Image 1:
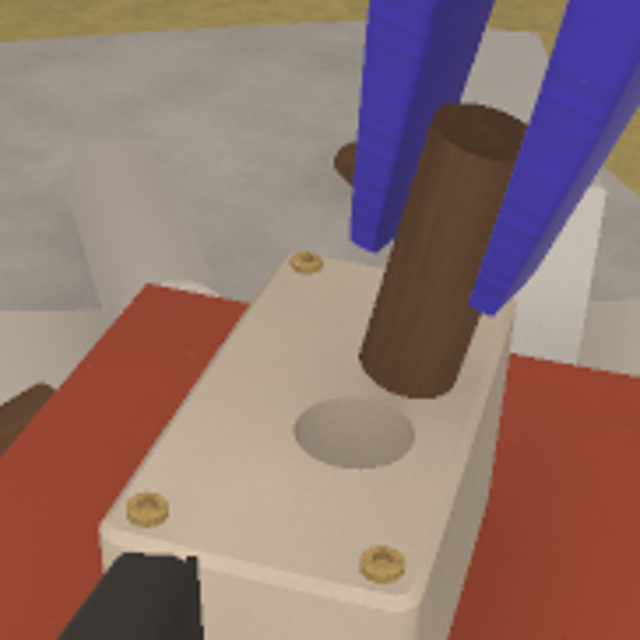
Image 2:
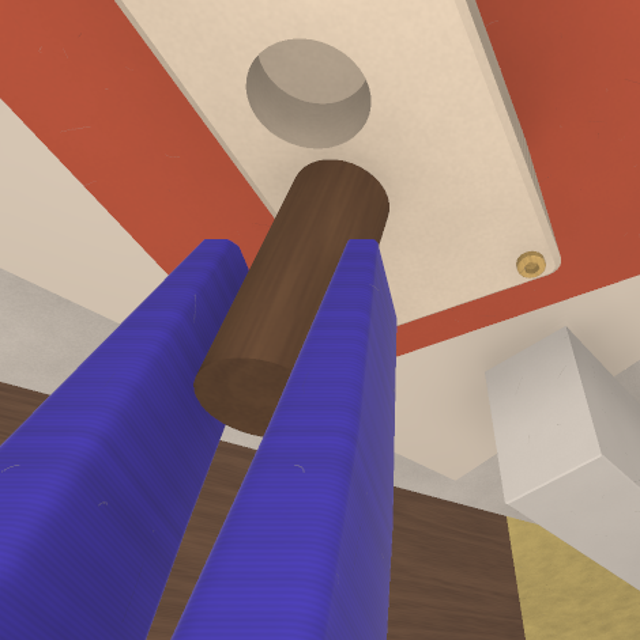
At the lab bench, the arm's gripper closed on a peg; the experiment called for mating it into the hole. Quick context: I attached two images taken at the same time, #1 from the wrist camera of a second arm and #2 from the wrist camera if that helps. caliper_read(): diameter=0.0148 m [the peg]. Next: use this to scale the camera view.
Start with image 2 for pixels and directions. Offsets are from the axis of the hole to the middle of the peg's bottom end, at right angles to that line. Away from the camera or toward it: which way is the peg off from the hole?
away
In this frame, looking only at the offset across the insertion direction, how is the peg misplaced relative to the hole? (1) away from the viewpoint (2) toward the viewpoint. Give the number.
1
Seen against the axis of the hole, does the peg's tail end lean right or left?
Left
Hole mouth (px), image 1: [354, 431]
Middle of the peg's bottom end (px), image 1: [408, 365]
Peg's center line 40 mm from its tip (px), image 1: [487, 134]
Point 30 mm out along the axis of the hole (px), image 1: [368, 239]
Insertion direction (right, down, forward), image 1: [-0.08, 0.87, 0.48]
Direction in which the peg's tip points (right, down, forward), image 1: [-0.26, 0.79, 0.55]
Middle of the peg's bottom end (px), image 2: [341, 200]
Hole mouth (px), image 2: [310, 96]
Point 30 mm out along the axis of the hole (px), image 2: [295, 221]
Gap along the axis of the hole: 2 mm
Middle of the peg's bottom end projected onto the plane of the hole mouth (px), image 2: [341, 194]
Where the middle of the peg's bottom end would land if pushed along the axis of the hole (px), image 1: [407, 374]
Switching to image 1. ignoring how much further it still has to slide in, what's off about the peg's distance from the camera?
it's too far
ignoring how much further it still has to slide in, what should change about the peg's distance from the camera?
make it closer
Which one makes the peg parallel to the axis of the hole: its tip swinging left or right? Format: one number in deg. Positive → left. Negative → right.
-10
